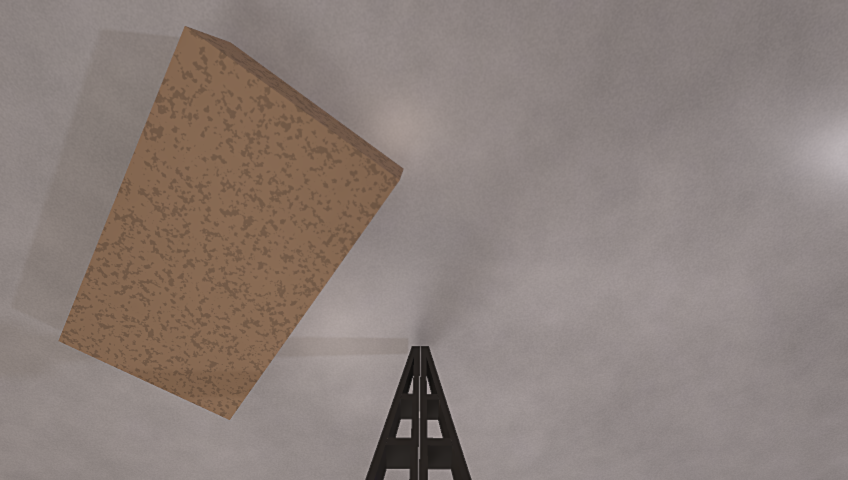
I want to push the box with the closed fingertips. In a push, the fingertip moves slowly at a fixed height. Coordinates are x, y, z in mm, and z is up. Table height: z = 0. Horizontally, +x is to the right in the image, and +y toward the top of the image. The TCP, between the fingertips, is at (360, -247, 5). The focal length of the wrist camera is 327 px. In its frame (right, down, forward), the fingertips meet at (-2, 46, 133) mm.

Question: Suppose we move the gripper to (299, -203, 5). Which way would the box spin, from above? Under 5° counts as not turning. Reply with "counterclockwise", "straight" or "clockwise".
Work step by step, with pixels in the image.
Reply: The push goes from (420, 354) to (248, 255).
In the image, it goes mostly left.
The center of mass is at (230, 255). Projected to the push's height, it's at (238, 249).
The push's line passes through the center of mass.
Pushing left, through the center of mass, slides it with almost no turn.
Answer: straight

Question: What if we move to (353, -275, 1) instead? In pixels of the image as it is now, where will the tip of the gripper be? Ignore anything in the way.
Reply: (404, 398)

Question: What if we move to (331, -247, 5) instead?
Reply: (347, 354)
